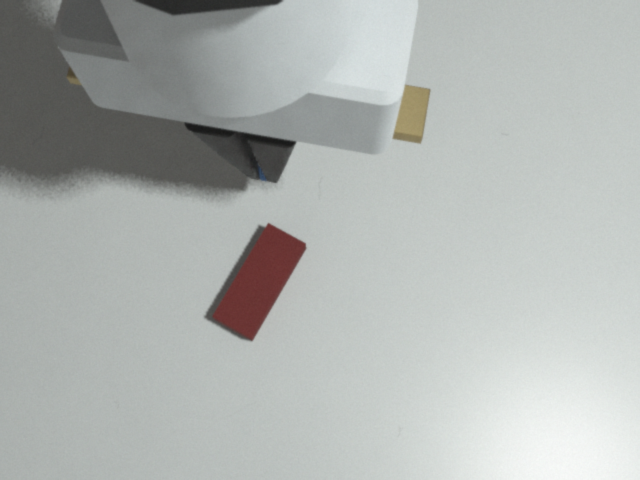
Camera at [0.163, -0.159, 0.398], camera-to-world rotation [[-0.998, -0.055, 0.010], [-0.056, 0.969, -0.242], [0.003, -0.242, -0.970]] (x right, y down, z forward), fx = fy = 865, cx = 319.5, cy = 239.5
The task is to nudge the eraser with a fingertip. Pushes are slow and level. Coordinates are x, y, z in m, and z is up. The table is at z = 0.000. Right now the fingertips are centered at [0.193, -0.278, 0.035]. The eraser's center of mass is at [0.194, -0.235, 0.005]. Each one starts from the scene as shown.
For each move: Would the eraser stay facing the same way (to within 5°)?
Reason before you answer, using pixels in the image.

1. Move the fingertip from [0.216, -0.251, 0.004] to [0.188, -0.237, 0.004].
Center of mass: [260, 281]
Path: [216, 246] to [274, 278]
Looking along the push, its line passes 0.005 m left of the center of mass.
Pushing on the left turns it clockwise.
Answer: No.

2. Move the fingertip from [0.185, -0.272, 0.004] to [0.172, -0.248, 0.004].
Center of mass: [260, 281]
Path: [283, 207] to [308, 257]
Looking along the push, its line passes 0.025 m left of the center of mass.
Pushing on the left turns it clockwise.
Answer: No.

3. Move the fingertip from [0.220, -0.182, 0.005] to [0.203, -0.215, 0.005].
Center of mass: [260, 281]
Path: [194, 396] to [236, 324]
The line of the push goes through the center of mass.
That leaves almost no lever to turn it.
Answer: Yes.

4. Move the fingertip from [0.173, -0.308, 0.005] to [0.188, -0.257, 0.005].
Center of mass: [260, 281]
Path: [314, 136] to [276, 236]
The line of the push goes through the center of mass.
That leaves almost no lever to turn it.
Answer: Yes.

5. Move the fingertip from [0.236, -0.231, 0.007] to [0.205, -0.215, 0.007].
Center of mass: [260, 281]
Path: [166, 285] to [232, 322]
Looking along the push, its line passes 0.023 m right of the center of mass.
Pushing on the right turns it counterclockwise.
Answer: No.

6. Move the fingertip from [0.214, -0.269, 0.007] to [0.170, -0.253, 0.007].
Center of mass: [260, 281]
Path: [222, 208] to [314, 247]
Looking along the push, its line passes 0.025 m left of the center of mass.
Pushing on the left turns it clockwise.
Answer: No.
